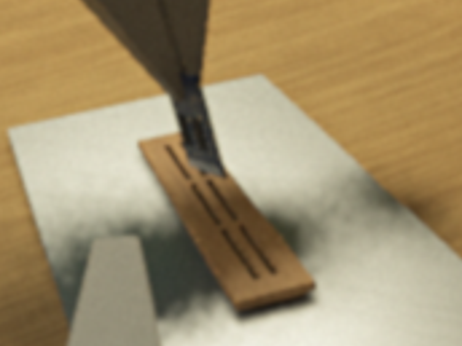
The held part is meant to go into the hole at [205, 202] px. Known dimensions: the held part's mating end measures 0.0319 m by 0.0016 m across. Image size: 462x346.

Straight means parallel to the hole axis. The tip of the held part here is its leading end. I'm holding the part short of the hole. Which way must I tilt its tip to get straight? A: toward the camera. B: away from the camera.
B

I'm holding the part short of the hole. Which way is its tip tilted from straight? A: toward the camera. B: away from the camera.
A

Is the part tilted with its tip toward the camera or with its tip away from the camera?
It's tilted 12.8° with its tip toward the camera.

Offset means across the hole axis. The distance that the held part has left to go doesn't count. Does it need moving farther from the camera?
Yes.

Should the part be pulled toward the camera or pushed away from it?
pushed

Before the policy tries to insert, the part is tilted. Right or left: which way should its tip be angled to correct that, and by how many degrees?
Left, 10.4 degrees

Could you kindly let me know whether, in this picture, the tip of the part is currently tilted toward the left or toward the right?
The tip is tilted toward the right.

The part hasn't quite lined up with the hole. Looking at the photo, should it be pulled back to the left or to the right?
It should be pulled back to the left.
